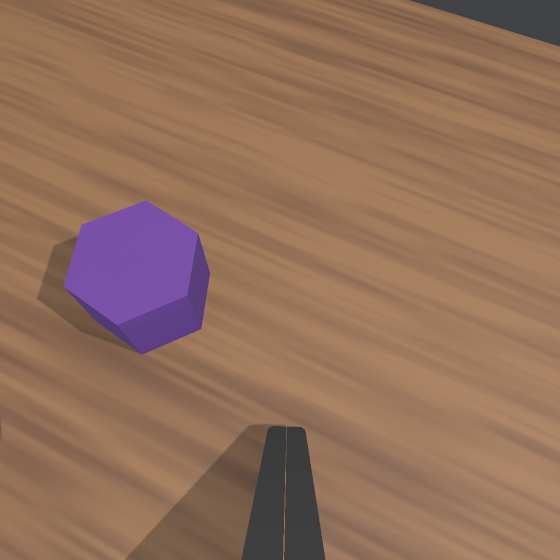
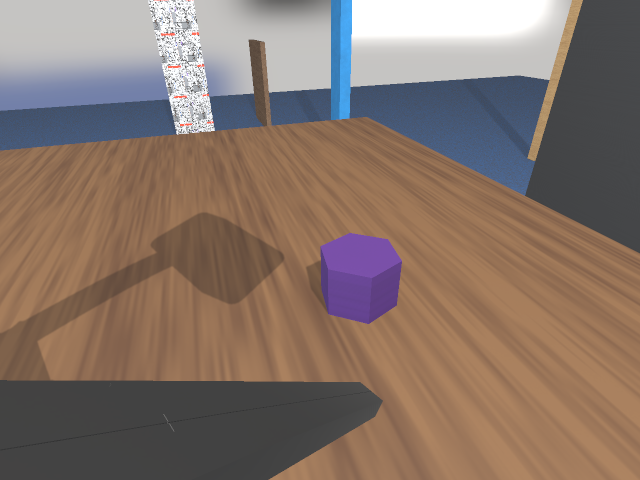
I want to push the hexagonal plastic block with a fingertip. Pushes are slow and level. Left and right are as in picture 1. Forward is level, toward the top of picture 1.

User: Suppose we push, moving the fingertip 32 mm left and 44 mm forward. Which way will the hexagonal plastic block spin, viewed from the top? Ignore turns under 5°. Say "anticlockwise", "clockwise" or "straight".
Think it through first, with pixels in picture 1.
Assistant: The push goes from (286, 432) to (179, 284).
In picture 1, it goes mostly up.
The center of mass is at (144, 279). Projected to the push's height, it's at (150, 290).
The push's line passes right of the center of mass.
Pushing up, right of the center of mass, turns it counterclockwise.
Answer: anticlockwise

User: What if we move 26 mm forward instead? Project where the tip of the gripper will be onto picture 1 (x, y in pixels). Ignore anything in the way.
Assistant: (286, 340)

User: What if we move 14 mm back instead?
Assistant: (286, 488)

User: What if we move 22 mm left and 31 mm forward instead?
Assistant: (212, 324)
